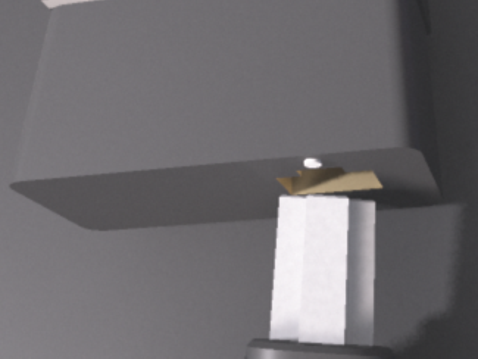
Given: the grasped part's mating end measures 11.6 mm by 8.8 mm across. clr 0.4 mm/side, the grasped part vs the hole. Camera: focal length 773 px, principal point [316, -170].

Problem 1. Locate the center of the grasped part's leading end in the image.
[327, 200]
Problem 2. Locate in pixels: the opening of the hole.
[330, 183]
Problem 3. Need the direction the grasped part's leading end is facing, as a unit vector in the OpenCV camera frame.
[0.05, -0.85, 0.52]
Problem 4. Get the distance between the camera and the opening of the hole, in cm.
10.9 cm
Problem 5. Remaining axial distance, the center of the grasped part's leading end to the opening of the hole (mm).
2.4 mm
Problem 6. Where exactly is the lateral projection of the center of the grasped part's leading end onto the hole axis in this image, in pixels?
[330, 202]
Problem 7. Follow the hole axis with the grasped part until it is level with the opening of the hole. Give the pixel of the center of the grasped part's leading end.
[326, 180]
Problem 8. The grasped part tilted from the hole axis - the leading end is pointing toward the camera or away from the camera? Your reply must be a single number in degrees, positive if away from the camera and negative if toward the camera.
-9
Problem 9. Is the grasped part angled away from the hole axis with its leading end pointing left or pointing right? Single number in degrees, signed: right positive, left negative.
3
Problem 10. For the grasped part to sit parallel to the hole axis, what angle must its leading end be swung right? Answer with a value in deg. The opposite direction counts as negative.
-3
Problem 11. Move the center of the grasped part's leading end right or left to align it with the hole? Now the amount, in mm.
0.4 mm right
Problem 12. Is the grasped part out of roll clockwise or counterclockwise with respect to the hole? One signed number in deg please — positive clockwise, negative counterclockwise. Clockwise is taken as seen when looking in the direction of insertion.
15
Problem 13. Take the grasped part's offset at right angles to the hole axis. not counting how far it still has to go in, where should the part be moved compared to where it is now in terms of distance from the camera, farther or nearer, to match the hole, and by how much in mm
farther, 0.9 mm
